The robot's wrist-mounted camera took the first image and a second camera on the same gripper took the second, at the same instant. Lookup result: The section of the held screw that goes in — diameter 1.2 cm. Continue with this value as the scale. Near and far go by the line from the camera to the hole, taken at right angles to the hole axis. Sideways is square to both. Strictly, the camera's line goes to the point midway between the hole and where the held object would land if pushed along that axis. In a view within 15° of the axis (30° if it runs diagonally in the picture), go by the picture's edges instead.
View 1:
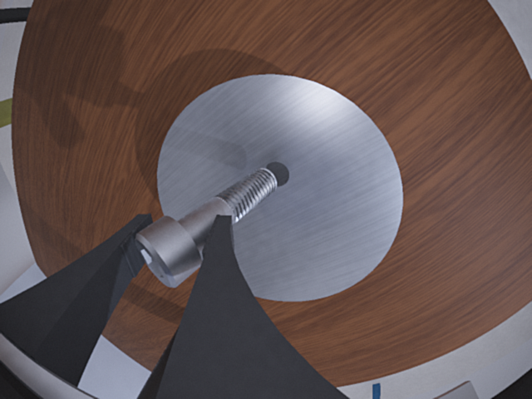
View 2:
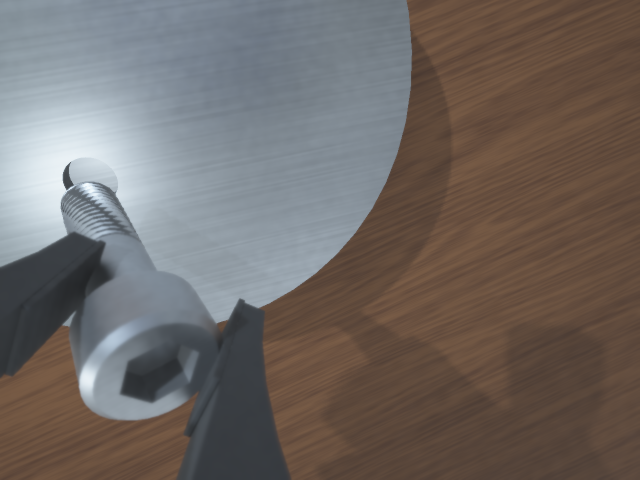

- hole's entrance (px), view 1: [276, 174]
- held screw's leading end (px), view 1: [265, 180]
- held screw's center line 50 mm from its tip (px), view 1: [168, 251]
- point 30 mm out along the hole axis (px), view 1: [258, 205]
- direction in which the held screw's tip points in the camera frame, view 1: [0.56, -0.46, 0.69]
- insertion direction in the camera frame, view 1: [0.24, -0.45, 0.86]
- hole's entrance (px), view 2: [90, 181]
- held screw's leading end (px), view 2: [89, 204]
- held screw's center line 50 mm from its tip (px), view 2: [147, 341]
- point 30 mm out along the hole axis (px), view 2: [51, 234]
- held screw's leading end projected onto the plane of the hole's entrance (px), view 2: [100, 188]
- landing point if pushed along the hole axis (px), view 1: [271, 171]
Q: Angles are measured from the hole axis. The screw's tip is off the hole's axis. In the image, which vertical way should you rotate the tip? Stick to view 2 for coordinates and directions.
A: Down
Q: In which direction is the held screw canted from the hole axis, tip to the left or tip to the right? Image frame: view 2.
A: left
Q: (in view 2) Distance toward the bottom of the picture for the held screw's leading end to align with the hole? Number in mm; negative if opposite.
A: -2.0
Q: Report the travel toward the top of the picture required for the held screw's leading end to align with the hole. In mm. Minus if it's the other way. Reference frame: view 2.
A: +2.0
